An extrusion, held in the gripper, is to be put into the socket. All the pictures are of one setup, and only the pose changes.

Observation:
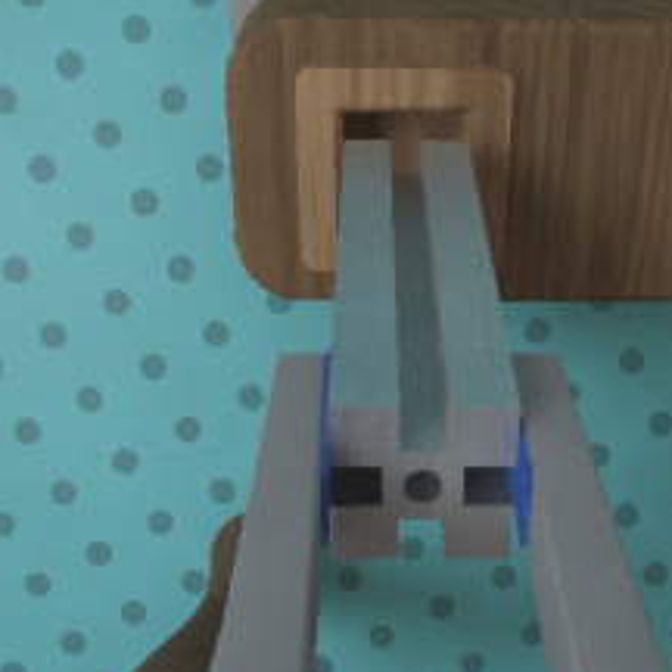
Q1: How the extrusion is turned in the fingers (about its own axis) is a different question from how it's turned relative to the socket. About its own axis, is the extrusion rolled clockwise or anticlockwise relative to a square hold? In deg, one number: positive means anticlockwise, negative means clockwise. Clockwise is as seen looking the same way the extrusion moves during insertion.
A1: 0
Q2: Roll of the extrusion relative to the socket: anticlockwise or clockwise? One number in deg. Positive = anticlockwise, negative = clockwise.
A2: 0
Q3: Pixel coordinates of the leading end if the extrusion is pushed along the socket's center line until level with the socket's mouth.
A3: x=403, y=174

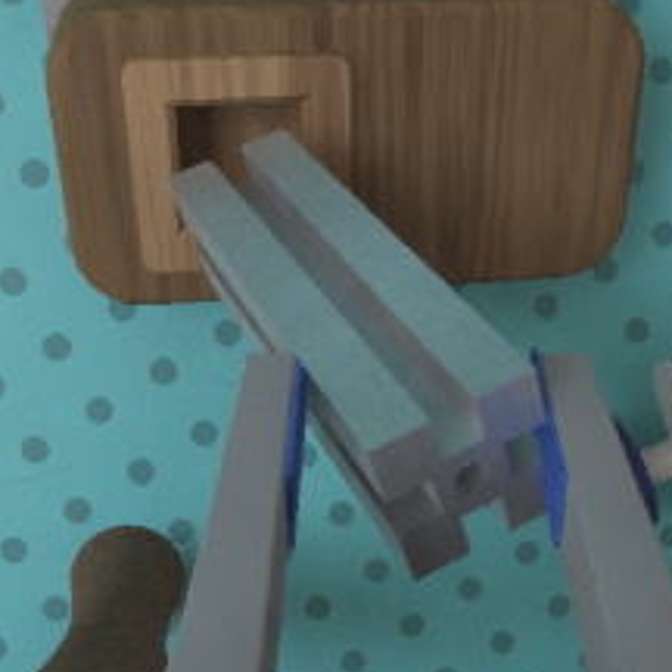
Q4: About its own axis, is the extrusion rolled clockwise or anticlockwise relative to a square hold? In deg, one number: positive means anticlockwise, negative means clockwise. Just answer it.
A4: 17
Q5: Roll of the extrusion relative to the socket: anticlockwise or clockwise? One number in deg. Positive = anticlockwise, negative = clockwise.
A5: 17
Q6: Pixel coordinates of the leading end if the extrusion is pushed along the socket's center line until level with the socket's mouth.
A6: x=241, y=182

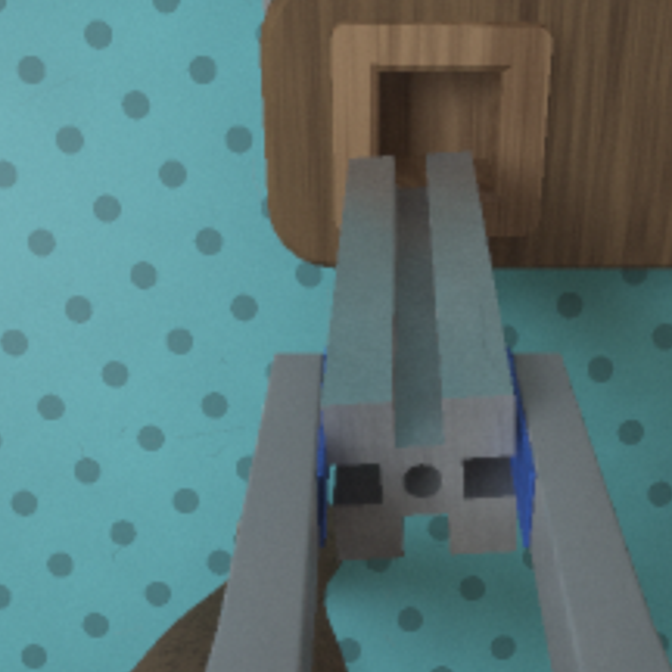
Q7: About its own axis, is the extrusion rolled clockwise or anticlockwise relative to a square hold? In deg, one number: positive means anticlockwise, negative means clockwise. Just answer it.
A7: 4
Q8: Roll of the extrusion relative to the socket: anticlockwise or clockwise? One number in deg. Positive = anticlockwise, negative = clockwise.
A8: 4
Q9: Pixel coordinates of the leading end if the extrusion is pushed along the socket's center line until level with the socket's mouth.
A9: x=411, y=188

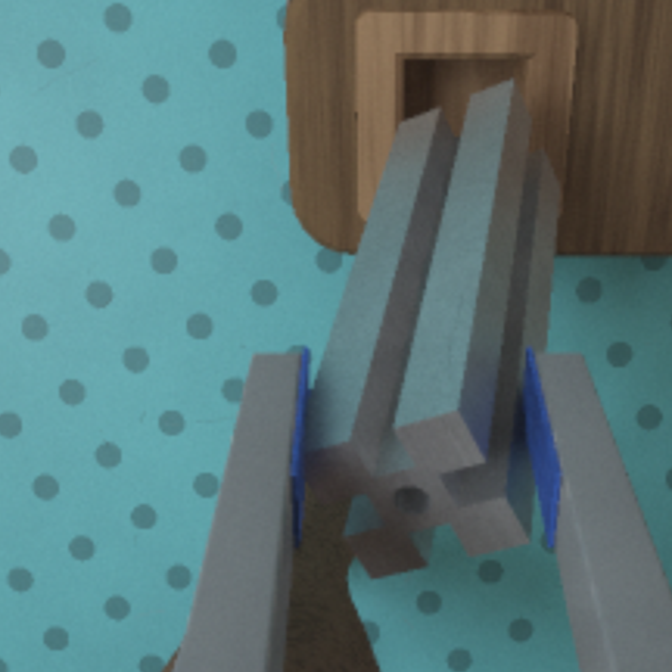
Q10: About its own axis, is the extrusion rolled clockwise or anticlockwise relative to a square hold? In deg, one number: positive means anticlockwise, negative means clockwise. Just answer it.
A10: 27
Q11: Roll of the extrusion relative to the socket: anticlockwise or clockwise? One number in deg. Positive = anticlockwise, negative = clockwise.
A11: 26
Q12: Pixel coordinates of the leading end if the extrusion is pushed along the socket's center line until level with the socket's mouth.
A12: x=474, y=127

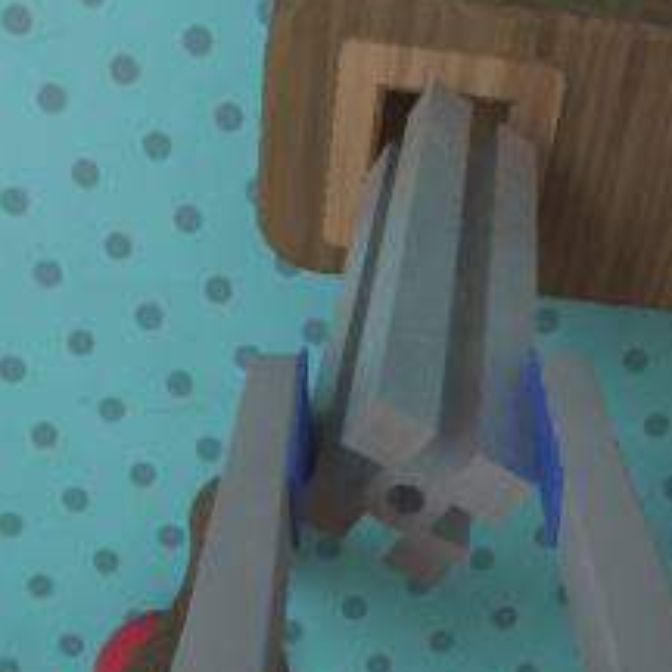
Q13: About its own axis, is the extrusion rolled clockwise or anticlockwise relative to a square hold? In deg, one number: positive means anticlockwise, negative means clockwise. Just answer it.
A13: -32
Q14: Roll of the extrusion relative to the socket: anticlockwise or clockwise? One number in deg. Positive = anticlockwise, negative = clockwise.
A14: -25
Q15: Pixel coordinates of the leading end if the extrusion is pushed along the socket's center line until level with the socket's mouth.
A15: x=449, y=145

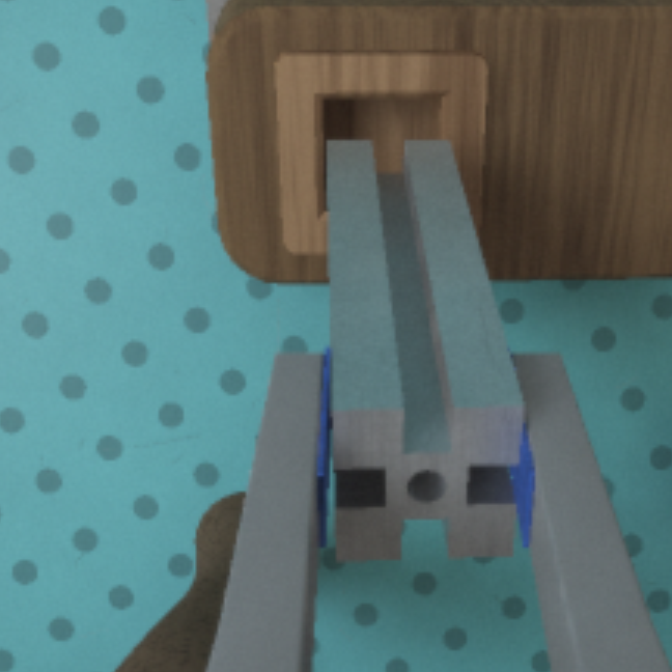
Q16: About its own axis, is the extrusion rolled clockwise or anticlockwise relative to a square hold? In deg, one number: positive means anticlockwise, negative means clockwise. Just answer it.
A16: 0
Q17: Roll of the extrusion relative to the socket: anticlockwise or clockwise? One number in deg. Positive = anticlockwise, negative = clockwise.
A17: 0
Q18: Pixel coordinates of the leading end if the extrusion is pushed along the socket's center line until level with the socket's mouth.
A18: x=382, y=159

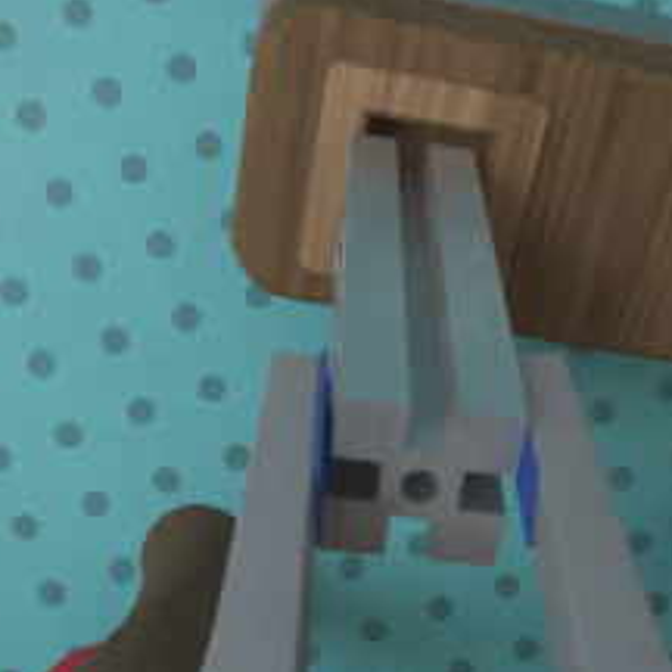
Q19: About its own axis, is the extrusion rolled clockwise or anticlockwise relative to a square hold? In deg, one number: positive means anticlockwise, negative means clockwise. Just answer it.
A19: -8
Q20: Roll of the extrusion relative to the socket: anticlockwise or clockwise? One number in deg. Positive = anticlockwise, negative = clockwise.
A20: 3
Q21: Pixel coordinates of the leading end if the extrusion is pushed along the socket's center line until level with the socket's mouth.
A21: x=402, y=190
